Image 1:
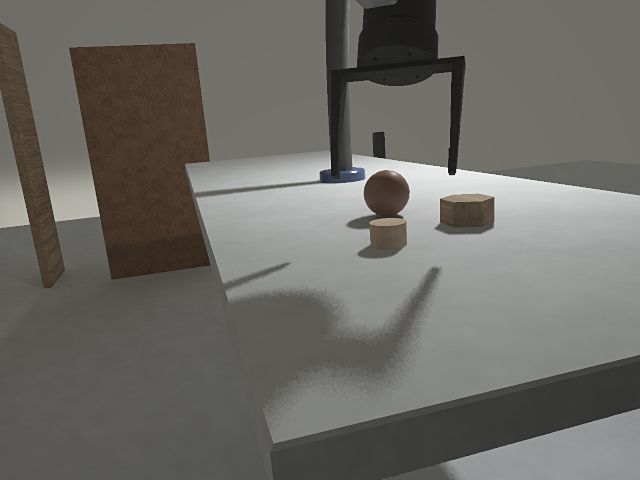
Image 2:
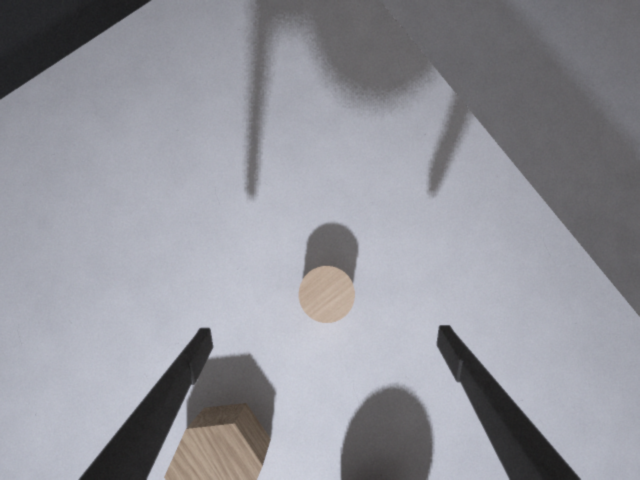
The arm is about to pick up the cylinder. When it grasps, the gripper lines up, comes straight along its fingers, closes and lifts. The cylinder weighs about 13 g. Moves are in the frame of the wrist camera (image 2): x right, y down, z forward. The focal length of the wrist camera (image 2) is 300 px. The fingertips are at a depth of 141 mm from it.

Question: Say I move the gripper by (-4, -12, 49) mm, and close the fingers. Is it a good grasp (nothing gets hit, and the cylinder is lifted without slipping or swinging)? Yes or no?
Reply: Yes

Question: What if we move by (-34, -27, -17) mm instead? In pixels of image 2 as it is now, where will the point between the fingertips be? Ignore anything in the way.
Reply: (244, 283)

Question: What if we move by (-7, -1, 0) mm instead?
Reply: (308, 334)
